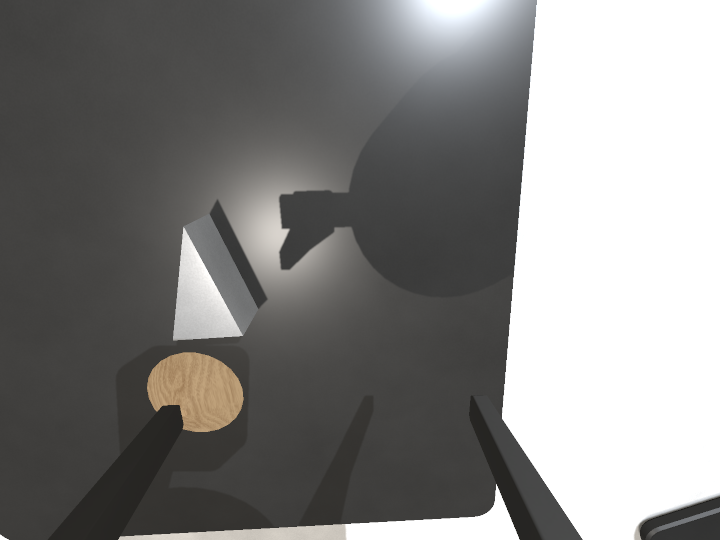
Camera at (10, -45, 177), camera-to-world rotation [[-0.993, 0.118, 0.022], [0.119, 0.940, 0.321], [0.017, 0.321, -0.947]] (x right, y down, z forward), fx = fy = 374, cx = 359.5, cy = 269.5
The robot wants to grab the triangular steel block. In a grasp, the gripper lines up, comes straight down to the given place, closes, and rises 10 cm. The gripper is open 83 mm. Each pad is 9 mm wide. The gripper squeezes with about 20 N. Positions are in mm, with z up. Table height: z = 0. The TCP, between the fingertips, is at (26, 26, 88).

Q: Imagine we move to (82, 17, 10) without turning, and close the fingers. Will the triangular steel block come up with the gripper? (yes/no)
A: yes

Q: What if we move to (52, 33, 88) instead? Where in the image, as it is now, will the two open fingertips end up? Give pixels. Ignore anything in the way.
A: (102, 444) and (383, 434)

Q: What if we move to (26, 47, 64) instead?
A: (225, 417) and (452, 410)
